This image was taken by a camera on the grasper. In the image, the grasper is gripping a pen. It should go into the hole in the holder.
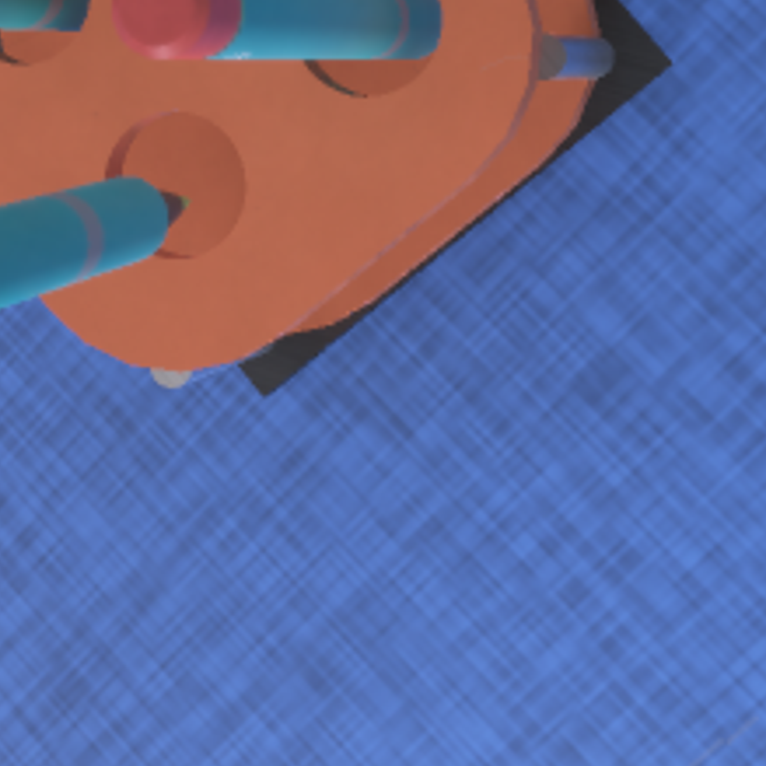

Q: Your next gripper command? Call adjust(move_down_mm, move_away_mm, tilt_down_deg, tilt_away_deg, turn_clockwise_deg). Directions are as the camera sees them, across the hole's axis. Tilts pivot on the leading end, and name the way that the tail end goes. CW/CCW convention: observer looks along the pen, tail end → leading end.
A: adjust(-1.9, 5.9, -2, 0, 0)
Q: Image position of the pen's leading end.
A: (186, 201)
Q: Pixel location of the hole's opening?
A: (174, 185)
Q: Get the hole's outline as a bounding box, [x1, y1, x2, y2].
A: [104, 111, 246, 259]
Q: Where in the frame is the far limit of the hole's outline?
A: (105, 196)
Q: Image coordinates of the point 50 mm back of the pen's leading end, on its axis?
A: (7, 254)
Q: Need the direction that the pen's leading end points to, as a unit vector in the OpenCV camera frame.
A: [0.37, -0.06, 0.93]
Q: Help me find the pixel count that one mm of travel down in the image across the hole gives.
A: 9.1
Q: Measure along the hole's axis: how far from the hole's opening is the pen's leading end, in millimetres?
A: 14.8 mm
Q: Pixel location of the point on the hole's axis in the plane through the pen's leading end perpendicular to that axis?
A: (130, 191)
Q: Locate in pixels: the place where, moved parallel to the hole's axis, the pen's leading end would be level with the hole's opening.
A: (227, 194)
